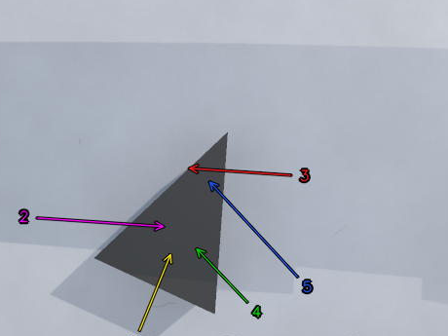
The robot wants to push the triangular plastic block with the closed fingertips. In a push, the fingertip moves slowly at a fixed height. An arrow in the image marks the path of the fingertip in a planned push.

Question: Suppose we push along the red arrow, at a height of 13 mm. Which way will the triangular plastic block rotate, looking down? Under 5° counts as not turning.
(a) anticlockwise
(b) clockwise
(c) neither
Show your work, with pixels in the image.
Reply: The push goes from (290, 175) to (189, 168).
In the image, it goes mostly left.
The center of mass is at (182, 230).
The push's line passes above the center of mass.
Pushing left, above the center of mass, turns it counterclockwise.
Answer: a
